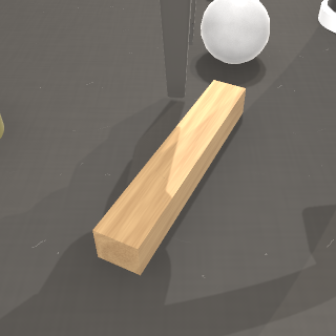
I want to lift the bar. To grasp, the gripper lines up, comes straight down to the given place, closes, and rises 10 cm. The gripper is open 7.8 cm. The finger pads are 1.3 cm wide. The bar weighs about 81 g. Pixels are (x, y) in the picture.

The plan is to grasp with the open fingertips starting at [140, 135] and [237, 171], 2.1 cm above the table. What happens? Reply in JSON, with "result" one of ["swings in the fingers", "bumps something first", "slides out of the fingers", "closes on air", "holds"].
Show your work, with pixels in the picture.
Way in: clear.
The fingers overlap it by 0.4 cm from their tips.
Width at the pads: 2.9 cm
Once gripped, the pads press on it head-on.
Weight: about 81 g
Center of mass: [184, 158], 0.1 cm horizontally from the middle of where it's gripped
The pads can hold that.
Answer: {"result": "holds"}
